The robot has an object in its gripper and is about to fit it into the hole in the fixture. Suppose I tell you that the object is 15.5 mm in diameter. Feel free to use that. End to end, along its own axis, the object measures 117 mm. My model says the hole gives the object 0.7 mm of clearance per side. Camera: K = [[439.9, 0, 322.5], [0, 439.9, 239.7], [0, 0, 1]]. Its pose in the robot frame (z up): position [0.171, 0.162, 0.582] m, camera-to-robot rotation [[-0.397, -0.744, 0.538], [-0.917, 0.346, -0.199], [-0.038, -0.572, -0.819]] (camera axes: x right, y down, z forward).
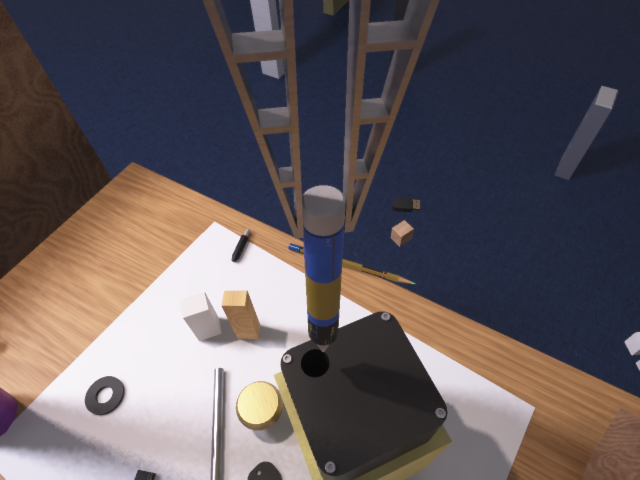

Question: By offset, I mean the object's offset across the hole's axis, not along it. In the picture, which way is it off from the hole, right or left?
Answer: right
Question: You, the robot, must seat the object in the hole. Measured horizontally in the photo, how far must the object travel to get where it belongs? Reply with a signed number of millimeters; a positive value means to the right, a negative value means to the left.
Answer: -5 mm
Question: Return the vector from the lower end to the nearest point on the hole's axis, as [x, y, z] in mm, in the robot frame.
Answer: [1.7, 5.2, 0.0]
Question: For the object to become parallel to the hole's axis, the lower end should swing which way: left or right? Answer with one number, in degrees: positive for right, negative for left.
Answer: 2.8
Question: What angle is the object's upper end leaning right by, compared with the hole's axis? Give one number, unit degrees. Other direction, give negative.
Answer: 2.8
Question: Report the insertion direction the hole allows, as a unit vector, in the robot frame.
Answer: [0.00, 0.00, -1.00]
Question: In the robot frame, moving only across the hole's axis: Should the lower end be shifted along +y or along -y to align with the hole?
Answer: +y
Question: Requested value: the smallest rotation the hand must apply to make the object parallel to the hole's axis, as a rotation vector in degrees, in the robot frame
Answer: [-4, -4, 0]
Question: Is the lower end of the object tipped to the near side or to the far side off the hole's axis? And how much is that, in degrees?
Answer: 4.6° to the near side
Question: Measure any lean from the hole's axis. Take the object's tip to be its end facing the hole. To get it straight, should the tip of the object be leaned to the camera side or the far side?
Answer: Lean it 4.6° to the far side.
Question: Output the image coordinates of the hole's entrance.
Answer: [315, 363]
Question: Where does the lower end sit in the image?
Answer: [323, 350]
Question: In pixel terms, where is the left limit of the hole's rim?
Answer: [300, 365]
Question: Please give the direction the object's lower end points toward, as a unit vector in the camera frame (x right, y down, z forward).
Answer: [0.00, 0.64, 0.77]
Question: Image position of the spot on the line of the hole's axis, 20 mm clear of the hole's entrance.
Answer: [313, 350]
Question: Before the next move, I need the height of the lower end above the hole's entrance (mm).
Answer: 18
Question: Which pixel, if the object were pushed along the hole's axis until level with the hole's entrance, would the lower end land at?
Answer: [324, 362]
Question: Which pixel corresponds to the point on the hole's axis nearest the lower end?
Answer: [313, 351]
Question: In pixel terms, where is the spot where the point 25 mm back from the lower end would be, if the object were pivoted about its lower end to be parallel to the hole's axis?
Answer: [321, 332]
